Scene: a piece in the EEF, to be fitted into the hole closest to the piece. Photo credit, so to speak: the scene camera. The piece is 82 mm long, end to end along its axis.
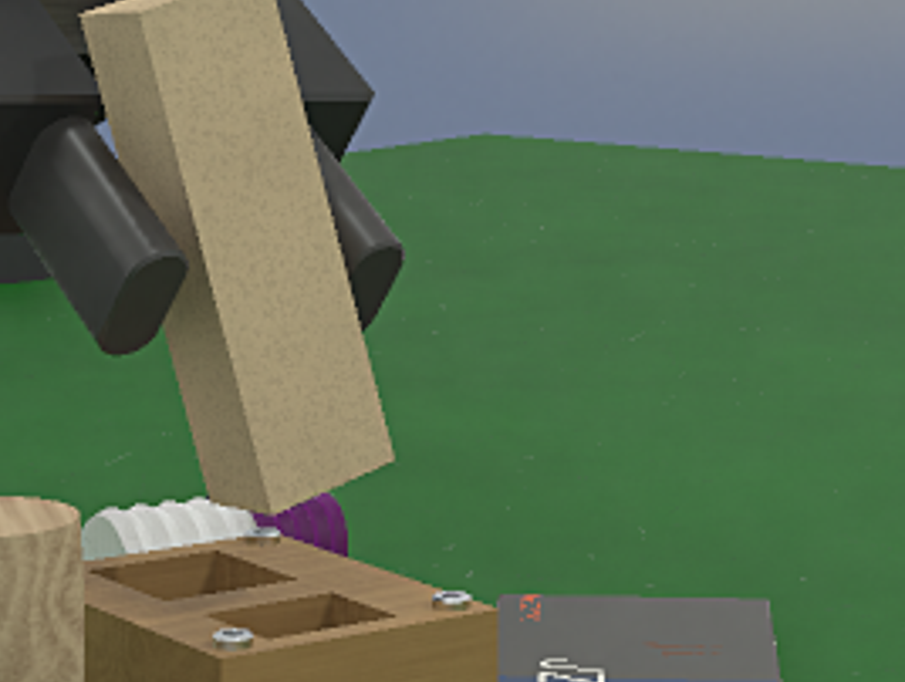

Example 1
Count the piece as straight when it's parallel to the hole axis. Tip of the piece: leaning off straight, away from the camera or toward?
Away
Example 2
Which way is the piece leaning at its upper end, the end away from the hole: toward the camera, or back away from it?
Toward the camera
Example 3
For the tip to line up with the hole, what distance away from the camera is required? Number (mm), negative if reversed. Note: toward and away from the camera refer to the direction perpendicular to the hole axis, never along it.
-2.6
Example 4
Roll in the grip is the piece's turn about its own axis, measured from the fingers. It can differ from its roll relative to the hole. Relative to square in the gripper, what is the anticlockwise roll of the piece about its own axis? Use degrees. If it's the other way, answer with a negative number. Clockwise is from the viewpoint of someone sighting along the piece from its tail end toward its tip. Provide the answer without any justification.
-6
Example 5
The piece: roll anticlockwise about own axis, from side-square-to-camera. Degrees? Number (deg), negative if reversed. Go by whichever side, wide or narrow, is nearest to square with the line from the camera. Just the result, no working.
+30
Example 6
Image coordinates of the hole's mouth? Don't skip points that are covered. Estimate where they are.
x=300, y=615
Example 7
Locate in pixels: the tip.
x=302, y=482
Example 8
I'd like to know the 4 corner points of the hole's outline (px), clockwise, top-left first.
x=202, y=614, x=331, y=592, x=399, y=616, x=267, y=639
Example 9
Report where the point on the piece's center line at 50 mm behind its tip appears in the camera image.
x=224, y=185
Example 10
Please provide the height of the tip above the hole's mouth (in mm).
21.0 mm
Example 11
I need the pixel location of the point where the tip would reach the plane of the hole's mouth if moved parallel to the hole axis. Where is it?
x=302, y=611
